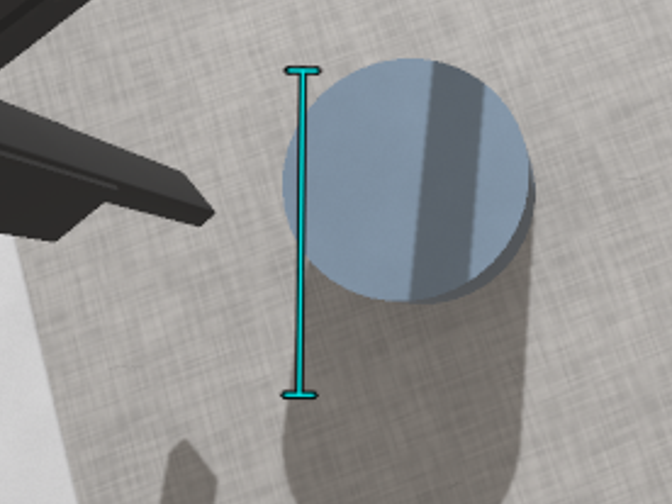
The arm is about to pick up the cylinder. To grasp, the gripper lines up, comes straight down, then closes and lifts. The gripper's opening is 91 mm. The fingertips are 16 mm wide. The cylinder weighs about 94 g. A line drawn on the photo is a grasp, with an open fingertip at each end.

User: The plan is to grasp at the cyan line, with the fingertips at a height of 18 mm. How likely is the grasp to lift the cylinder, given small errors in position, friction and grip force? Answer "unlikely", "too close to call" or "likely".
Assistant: unlikely
